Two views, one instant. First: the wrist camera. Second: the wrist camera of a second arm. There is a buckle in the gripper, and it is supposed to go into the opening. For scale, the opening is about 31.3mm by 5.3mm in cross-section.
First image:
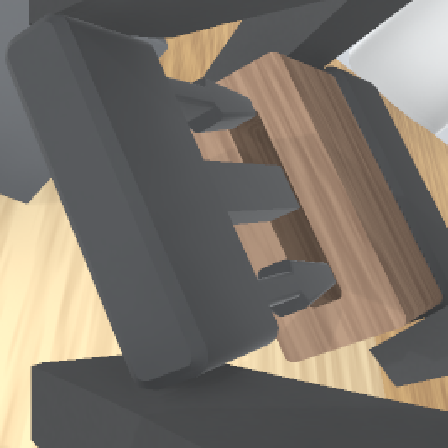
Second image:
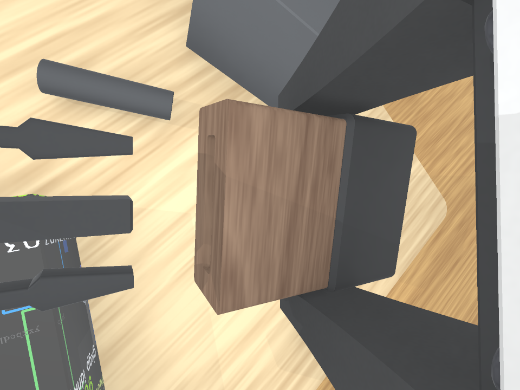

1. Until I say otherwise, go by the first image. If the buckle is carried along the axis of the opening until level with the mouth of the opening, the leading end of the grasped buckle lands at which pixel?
(310, 193)
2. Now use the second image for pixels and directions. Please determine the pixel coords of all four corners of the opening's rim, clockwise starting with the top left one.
(207, 135), (215, 134), (209, 275), (202, 266)
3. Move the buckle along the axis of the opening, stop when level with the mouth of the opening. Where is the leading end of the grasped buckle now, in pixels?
(215, 209)
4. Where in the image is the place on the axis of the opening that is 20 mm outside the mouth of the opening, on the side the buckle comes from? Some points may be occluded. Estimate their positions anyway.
(106, 209)
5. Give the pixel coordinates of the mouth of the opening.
(208, 205)
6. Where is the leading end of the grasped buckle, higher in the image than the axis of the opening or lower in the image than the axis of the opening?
Lower
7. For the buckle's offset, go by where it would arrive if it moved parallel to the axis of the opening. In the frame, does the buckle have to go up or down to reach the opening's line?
It has to go up in the frame.
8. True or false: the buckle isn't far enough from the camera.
True
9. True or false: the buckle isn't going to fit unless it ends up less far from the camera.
False
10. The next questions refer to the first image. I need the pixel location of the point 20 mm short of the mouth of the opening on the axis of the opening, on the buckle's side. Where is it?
(234, 208)
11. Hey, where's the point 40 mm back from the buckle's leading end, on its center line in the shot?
(141, 195)
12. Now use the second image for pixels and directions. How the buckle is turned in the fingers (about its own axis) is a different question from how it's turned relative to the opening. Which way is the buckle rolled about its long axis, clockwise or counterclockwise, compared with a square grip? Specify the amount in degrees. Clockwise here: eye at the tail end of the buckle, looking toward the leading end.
Counterclockwise, 24.7°
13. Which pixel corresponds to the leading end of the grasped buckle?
(132, 213)
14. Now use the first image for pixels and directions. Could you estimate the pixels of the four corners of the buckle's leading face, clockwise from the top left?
(219, 111), (248, 95), (337, 283), (304, 296)
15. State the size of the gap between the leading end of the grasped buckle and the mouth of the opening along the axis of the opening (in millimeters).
16 mm
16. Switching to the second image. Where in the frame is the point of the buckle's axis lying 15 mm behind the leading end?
(25, 218)
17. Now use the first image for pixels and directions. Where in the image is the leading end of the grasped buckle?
(276, 193)
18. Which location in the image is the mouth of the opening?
(282, 206)
